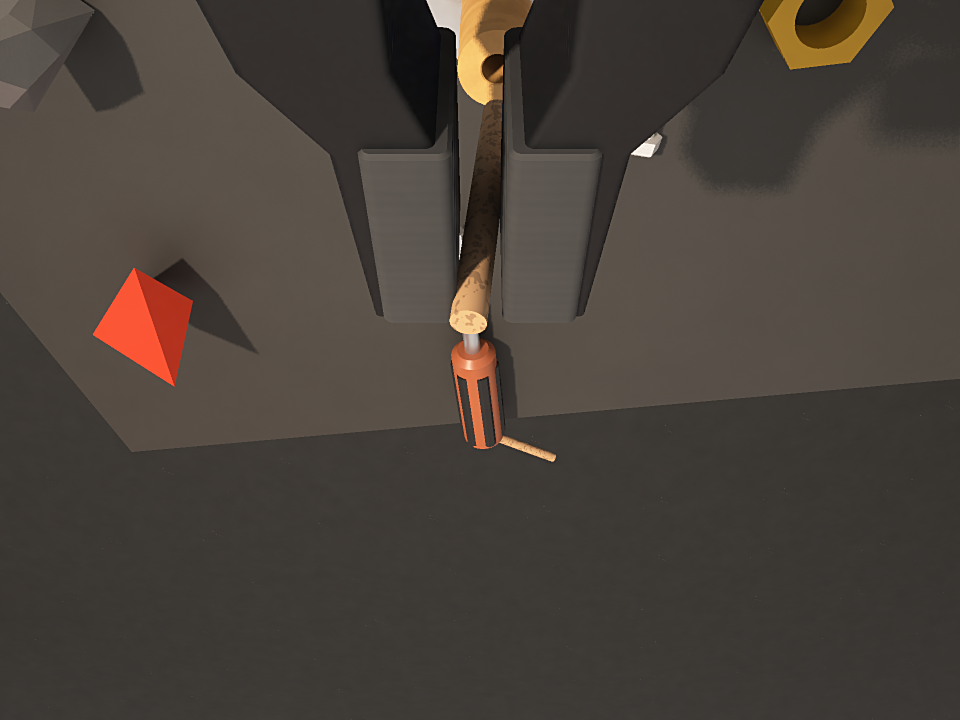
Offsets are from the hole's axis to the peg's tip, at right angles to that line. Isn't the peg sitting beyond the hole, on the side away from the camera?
Yes
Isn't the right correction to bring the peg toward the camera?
Yes
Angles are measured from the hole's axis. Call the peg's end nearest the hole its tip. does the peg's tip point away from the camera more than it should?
no
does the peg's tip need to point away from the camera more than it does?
yes
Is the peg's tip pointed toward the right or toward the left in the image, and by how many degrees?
Toward the right, 6°
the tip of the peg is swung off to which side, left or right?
right
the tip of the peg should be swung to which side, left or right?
left
